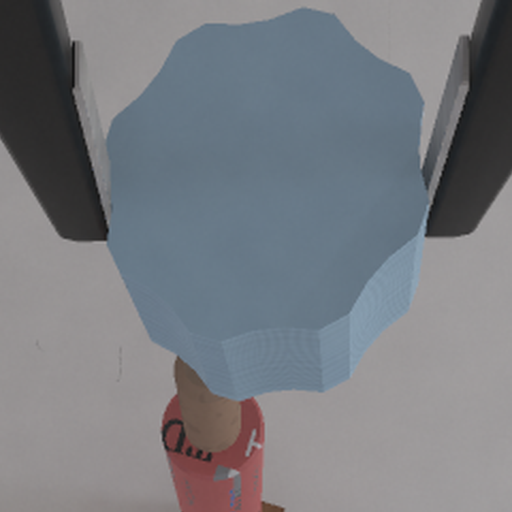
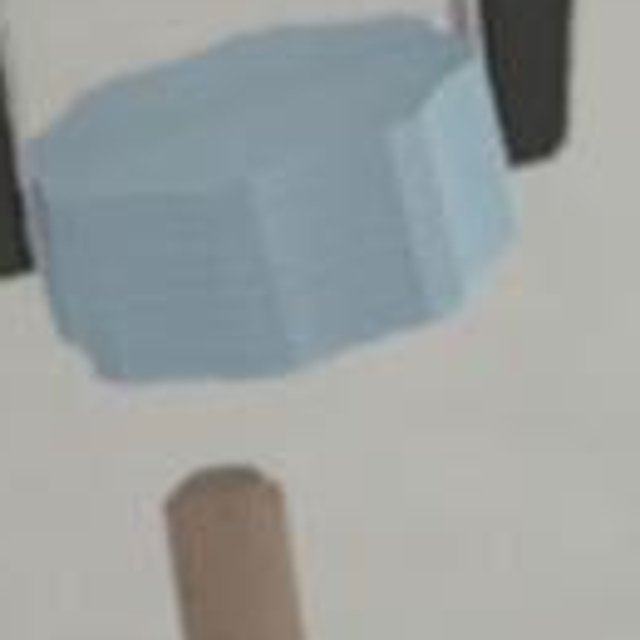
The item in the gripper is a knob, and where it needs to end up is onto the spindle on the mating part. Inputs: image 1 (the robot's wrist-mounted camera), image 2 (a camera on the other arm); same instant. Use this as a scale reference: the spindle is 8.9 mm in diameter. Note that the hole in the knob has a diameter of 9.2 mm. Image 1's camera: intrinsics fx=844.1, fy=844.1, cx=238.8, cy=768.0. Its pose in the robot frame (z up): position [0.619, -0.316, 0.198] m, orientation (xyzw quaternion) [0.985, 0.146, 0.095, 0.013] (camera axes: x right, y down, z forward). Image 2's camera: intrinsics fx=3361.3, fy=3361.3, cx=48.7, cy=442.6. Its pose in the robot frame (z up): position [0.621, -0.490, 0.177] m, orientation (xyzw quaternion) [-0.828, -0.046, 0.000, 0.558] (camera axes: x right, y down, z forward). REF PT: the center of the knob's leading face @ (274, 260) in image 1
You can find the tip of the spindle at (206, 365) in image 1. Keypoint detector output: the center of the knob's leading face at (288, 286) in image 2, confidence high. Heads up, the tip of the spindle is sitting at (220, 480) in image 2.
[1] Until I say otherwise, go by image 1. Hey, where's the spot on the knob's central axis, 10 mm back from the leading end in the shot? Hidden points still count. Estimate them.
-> (265, 203)
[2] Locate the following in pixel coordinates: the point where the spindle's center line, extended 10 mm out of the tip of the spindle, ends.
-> (201, 324)
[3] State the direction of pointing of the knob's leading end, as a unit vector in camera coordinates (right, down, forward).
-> [0.13, 0.01, 0.99]
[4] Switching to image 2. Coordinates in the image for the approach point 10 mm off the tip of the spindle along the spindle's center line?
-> (201, 350)
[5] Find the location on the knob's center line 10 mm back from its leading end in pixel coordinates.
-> (255, 160)
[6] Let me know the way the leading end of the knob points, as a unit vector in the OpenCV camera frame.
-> [0.27, 0.89, 0.37]
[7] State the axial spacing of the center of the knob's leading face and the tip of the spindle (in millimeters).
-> 10.7 mm
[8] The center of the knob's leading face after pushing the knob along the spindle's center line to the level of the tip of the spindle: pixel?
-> (307, 421)
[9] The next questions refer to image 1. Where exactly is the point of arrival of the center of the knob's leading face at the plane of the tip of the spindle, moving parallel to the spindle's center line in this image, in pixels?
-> (272, 309)
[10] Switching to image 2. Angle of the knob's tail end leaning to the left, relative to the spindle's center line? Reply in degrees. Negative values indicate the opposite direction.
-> 7
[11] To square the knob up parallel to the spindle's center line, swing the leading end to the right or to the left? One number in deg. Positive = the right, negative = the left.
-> -7
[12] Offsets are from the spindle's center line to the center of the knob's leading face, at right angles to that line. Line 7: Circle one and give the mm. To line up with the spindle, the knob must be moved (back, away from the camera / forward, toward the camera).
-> Forward, toward the camera, 9.1 mm
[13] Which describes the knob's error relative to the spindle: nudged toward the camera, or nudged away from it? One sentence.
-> It's nudged away from the camera.
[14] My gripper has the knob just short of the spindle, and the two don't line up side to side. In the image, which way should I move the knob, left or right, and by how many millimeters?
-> Left, 6.9 mm
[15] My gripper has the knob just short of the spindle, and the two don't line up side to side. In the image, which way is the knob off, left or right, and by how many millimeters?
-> Right, 6.9 mm
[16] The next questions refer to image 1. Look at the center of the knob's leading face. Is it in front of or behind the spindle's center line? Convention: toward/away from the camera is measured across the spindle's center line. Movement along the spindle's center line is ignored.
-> behind
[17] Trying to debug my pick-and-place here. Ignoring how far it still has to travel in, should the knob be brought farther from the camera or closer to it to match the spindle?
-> Closer
